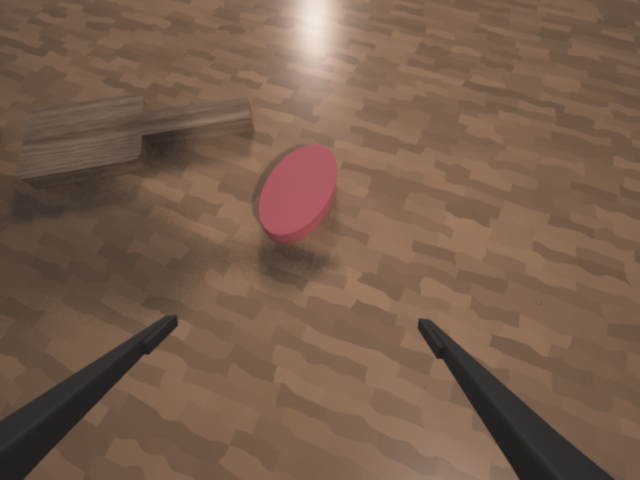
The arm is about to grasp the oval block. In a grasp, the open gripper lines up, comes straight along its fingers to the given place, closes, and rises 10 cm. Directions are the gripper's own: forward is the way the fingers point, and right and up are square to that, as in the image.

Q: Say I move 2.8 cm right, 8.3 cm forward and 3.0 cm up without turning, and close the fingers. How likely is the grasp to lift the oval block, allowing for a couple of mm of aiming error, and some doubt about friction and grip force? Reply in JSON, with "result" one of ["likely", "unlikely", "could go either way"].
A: {"result": "unlikely"}
